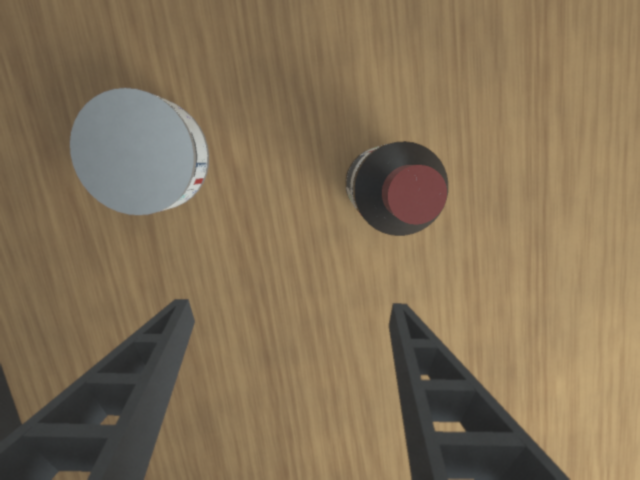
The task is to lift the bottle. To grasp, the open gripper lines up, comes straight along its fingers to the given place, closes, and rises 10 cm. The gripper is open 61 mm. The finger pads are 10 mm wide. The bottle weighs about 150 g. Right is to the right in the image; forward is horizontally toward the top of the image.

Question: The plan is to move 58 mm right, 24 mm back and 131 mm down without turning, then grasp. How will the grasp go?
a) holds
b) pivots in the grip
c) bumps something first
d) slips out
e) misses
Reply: e
